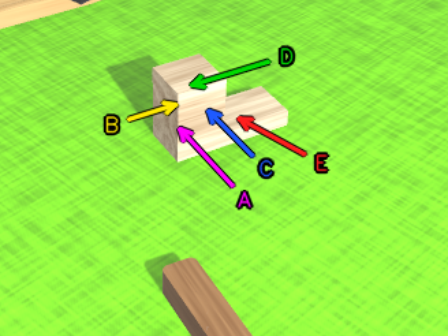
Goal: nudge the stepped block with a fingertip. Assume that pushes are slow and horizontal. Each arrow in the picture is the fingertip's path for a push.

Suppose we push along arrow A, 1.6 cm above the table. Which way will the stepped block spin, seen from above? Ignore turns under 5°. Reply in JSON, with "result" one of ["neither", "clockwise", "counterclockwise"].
{"result": "clockwise"}
